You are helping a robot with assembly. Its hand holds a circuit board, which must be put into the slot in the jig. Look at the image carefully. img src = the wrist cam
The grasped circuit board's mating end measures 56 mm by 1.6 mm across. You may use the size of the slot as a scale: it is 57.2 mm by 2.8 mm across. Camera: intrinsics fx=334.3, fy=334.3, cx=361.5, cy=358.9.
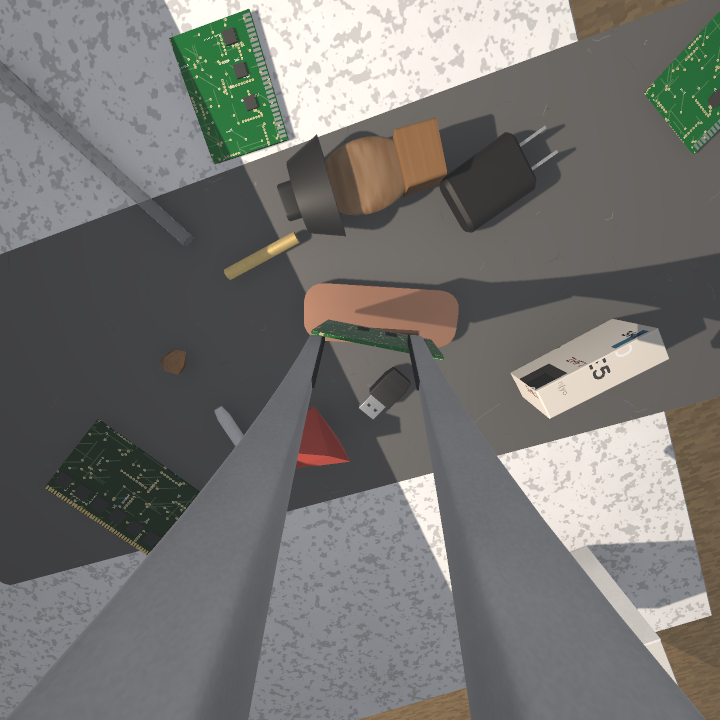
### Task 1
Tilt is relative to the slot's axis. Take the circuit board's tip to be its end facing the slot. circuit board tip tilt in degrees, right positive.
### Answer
3.7

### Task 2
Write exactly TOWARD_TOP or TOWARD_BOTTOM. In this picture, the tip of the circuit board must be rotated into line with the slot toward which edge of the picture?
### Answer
TOWARD_TOP

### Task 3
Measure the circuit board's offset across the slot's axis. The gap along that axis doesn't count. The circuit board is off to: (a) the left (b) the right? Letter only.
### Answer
b

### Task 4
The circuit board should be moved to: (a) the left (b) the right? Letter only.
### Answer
a

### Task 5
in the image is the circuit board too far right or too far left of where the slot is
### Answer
too far right

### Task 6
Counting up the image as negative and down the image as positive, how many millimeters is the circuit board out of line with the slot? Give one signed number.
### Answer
-2.0 mm

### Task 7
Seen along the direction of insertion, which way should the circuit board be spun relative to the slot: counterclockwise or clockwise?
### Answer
It should be spun counterclockwise.

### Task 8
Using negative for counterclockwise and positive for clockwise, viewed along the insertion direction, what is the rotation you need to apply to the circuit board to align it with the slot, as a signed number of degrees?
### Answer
-6.9°

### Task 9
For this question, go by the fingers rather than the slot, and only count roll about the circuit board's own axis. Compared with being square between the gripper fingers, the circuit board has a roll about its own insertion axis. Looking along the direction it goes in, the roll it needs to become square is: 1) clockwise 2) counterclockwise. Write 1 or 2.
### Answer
2
